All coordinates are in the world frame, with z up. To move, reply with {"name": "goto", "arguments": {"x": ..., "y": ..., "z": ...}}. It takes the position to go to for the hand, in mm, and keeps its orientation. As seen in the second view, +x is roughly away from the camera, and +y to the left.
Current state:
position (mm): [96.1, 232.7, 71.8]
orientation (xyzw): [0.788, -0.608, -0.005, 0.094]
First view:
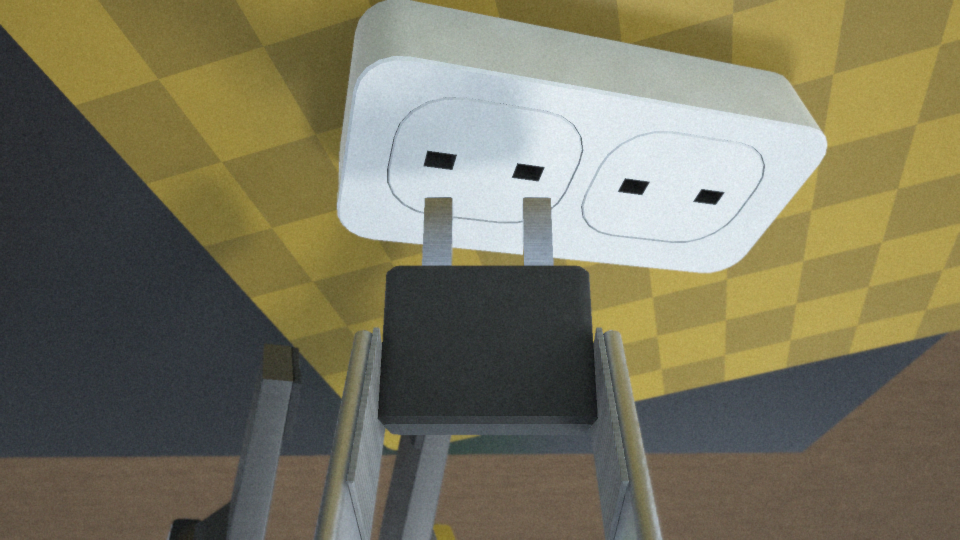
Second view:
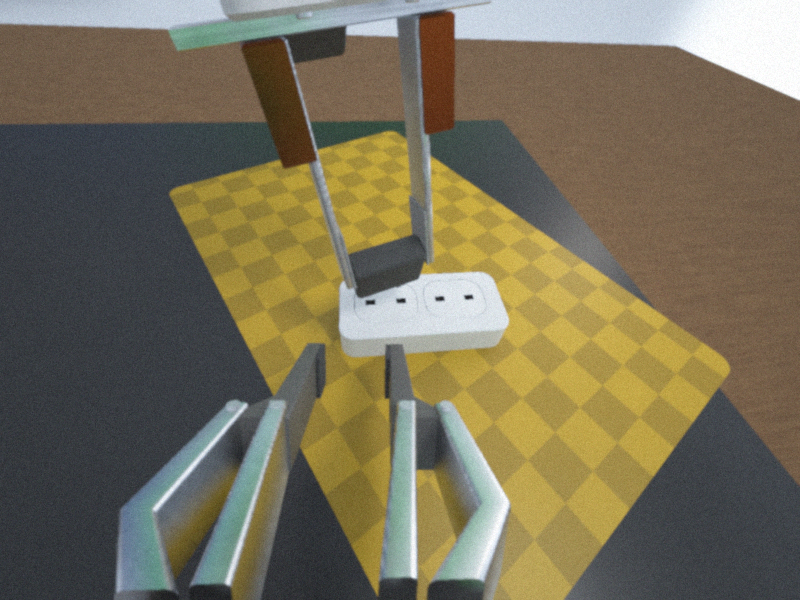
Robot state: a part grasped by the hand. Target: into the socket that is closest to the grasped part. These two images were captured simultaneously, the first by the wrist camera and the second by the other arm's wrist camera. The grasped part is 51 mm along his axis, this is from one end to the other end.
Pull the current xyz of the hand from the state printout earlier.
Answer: [96.1, 232.7, 71.8]
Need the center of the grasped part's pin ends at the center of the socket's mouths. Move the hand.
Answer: {"name": "goto", "arguments": {"x": 95.3, "y": 231.8, "z": 59.2}}
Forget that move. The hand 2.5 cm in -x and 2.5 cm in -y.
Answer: {"name": "goto", "arguments": {"x": 71.1, "y": 207.7, "z": 71.8}}
